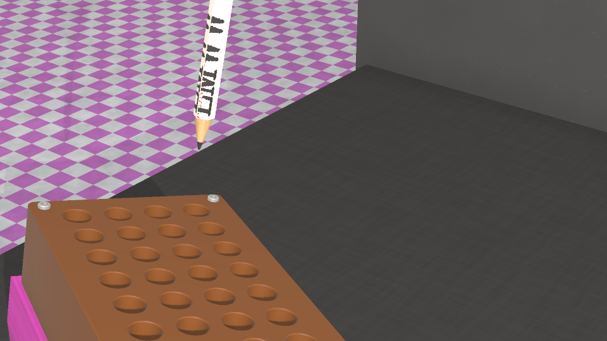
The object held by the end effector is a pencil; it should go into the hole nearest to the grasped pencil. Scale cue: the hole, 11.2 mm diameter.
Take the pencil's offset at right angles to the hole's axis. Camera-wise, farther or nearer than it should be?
Nearer
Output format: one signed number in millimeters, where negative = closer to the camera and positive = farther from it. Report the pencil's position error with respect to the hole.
-5.1
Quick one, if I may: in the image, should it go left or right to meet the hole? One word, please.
right
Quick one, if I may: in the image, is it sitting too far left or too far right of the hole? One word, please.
left
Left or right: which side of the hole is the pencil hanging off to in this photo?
left
